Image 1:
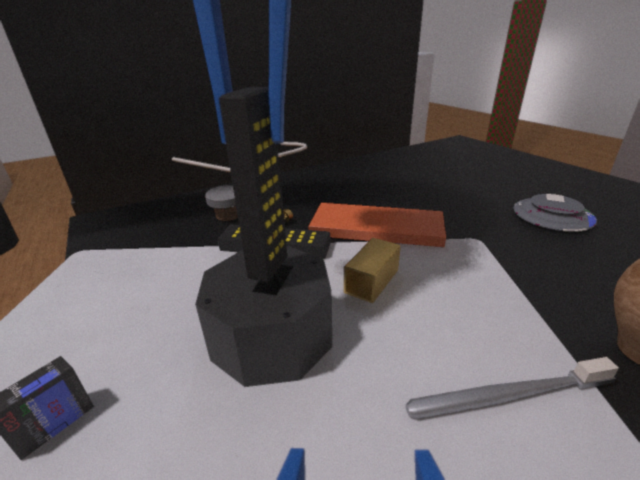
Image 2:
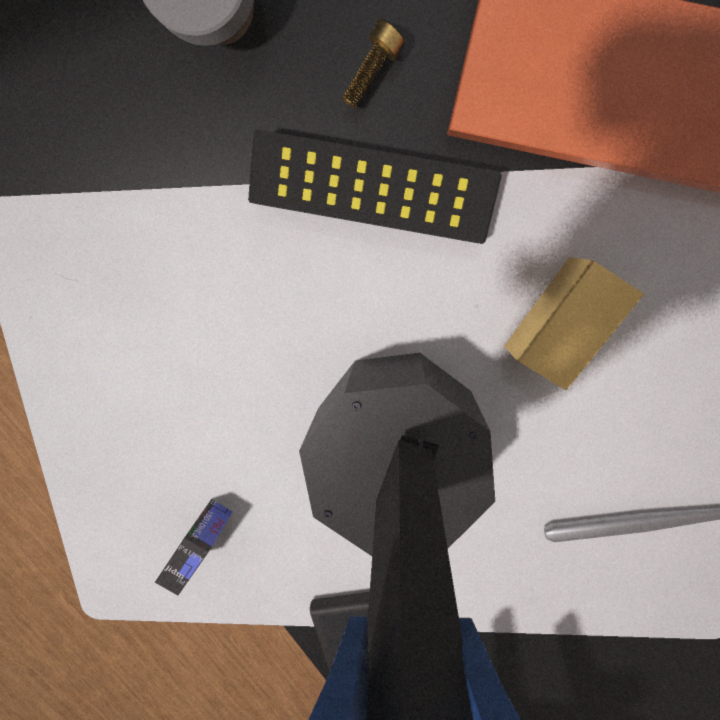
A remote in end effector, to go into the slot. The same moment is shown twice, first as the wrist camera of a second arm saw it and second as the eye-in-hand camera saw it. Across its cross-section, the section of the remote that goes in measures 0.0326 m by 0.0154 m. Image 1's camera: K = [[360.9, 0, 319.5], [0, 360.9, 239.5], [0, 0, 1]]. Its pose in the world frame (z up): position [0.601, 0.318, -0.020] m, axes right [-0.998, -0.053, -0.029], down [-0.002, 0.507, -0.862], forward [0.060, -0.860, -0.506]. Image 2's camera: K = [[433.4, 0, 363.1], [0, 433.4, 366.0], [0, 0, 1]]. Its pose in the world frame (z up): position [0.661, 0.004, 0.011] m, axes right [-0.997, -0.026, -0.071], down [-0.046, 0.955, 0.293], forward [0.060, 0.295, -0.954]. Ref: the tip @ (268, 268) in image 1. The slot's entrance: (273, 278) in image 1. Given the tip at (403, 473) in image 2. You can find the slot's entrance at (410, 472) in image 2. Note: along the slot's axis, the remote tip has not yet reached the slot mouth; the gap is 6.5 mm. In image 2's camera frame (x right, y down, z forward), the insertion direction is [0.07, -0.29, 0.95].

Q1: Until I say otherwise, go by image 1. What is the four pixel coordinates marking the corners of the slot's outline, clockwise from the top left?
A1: (271, 263), (293, 266), (276, 295), (251, 291)

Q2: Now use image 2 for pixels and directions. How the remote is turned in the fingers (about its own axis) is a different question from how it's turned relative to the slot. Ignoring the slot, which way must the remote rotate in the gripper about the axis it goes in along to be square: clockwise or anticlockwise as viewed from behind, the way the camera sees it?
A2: anticlockwise

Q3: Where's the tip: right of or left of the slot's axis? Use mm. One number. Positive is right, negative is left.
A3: -3

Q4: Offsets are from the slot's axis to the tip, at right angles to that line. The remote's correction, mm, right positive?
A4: 3 mm

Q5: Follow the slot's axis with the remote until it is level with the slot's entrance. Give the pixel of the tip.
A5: (402, 466)

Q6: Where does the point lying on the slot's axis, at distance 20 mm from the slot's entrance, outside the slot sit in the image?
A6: (411, 496)

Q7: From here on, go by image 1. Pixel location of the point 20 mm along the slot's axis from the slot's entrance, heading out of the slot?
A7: (270, 254)

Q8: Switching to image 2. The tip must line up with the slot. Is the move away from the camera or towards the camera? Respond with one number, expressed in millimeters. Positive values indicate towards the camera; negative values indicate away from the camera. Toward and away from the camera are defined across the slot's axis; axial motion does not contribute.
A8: -3

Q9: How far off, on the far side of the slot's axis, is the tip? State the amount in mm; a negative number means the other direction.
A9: -3

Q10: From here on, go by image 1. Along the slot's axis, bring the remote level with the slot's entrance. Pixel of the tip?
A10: (269, 276)

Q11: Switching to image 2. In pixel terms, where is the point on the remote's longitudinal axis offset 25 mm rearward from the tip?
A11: (404, 506)

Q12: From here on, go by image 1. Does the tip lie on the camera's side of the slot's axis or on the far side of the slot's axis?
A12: far side

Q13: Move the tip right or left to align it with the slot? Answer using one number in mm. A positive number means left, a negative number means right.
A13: -3

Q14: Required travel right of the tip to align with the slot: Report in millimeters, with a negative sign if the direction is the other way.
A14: 3
